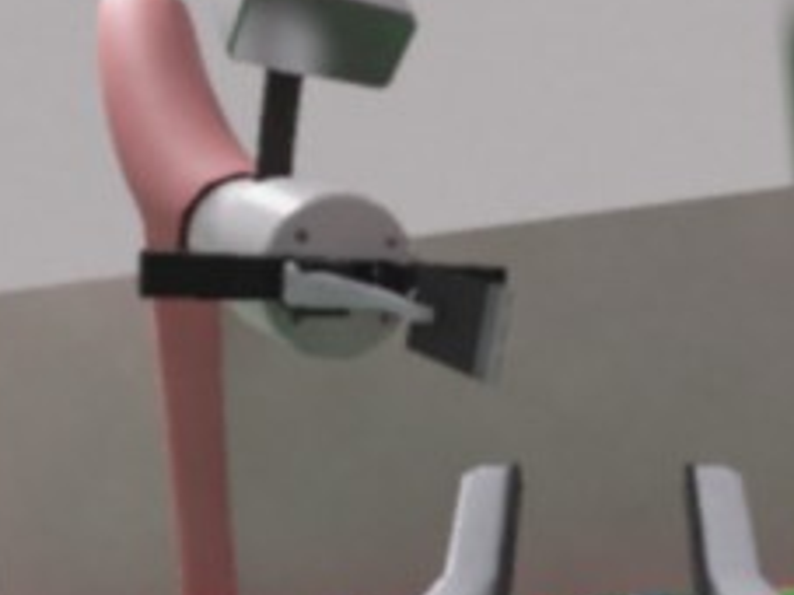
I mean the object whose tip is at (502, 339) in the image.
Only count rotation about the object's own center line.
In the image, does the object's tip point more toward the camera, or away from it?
toward
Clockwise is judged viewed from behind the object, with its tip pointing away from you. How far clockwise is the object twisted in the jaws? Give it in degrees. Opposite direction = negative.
-5
